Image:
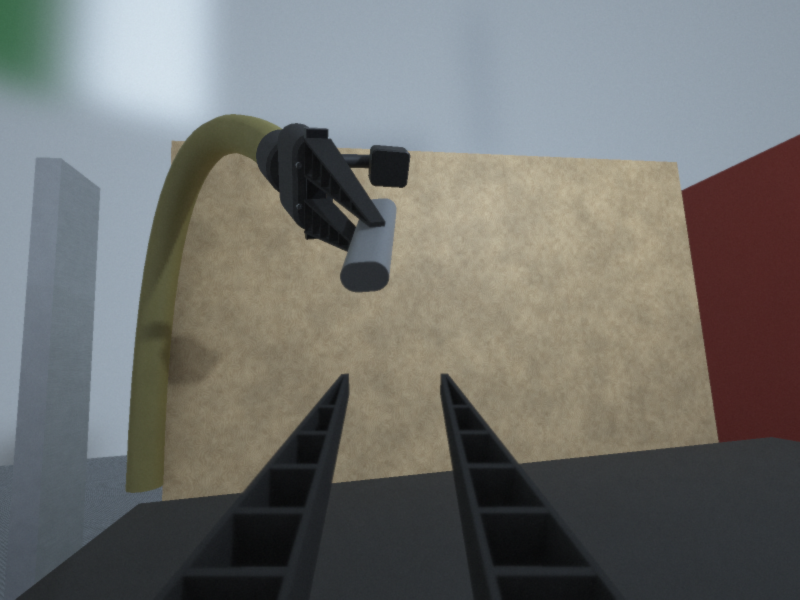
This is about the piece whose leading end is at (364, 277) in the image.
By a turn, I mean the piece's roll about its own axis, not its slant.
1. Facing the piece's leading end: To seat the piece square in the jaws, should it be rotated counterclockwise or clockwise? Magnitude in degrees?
clockwise, 12°
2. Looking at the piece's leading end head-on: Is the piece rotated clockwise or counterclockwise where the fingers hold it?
counterclockwise
